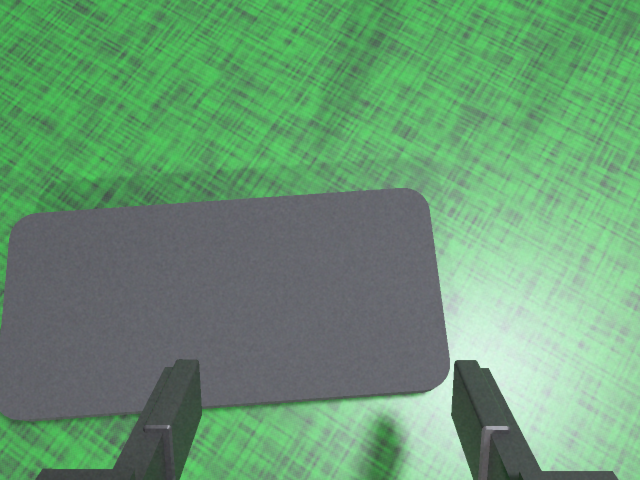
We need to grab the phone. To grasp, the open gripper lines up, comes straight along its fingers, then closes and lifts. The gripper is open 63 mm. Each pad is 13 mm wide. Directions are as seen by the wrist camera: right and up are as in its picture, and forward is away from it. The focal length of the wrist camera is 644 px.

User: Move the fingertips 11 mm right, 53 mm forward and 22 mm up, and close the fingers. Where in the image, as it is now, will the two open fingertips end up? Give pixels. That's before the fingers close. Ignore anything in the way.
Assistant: [264, 285] and [453, 285]

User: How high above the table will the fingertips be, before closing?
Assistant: 15 mm

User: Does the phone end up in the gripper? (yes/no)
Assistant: no

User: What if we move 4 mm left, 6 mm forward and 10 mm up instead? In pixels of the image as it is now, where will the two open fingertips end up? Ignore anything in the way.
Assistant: [188, 345] and [430, 346]

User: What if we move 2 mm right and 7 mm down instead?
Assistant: [210, 415] and [462, 416]
